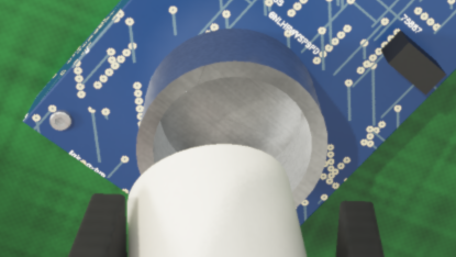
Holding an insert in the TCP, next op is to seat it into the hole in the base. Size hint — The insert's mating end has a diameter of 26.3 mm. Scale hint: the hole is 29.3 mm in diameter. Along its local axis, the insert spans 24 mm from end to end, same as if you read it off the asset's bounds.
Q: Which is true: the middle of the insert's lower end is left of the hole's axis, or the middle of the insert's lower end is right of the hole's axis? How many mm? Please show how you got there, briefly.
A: Leading end at (210, 198), hole at (233, 149)
Gap along the axis ≈ 15.3 mm
Pushed straight in, it lands at (210, 148)
Its miss has a component of 22.2 px left
Scale that way ≈ 5.44 px/mm
Offset = 22.2 / 5.44 = 4.1 mm
Answer: 4.1 mm left

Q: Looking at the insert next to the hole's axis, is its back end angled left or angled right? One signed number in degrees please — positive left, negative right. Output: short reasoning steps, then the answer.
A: Leading end at (210, 198)
10 mm back along its center line: (217, 254)
If it were straight, that would be at (209, 238)
The difference has a component of 7.1 px right
At about 6.7 px/mm, that's 7.1 / 6.7 = 1.1 mm
Its back end leans asin(1.1 / 10) = 6° that way, so its leading end points left
Answer: -6

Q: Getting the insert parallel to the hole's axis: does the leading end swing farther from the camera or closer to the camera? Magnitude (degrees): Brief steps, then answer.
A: If it were straight, the insert would be seen about 35° from end-on
It's seen about 55° from end-on
Its back end leans 55 - 35 = 20° farther from the camera, so its leading end points closer to the camera
Answer: 20° farther

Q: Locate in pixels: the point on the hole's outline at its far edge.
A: (233, 217)

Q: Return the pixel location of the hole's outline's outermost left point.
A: (153, 152)

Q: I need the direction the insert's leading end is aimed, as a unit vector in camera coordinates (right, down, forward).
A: [-0.19, -0.57, 0.80]
